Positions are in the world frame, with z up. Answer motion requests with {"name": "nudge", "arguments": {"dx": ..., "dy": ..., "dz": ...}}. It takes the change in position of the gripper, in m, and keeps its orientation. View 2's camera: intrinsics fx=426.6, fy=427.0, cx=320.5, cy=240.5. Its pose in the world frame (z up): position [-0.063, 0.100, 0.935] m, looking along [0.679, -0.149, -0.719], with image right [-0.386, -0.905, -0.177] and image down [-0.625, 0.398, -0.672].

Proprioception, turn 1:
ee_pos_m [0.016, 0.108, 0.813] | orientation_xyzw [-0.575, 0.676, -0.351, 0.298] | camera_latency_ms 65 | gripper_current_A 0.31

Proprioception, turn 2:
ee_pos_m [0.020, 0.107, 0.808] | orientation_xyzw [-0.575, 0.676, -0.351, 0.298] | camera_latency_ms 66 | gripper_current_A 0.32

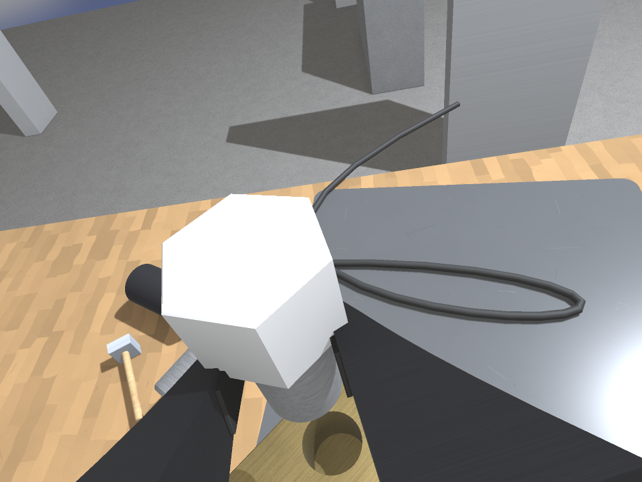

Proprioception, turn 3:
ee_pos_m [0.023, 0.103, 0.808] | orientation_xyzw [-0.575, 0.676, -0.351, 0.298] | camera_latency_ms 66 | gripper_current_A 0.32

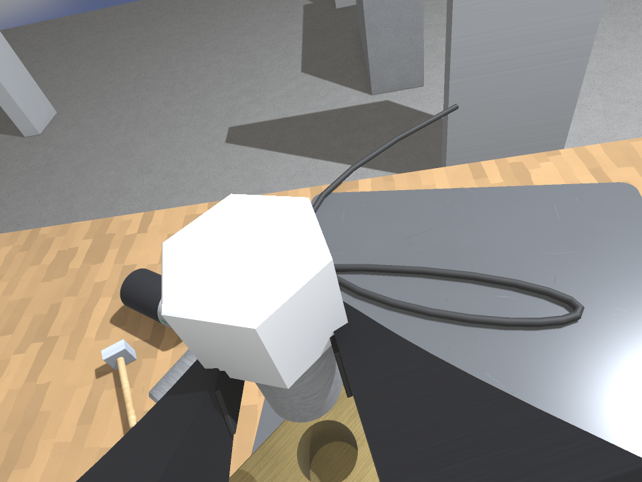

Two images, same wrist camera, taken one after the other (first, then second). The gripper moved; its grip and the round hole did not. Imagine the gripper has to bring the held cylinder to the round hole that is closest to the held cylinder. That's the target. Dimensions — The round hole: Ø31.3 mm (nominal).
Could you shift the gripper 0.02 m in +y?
{"name": "nudge", "arguments": {"dx": 0.000, "dy": 0.020, "dz": 0.000}}
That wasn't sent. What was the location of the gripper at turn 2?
[0.020, 0.107, 0.808]
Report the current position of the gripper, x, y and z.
[0.023, 0.103, 0.808]
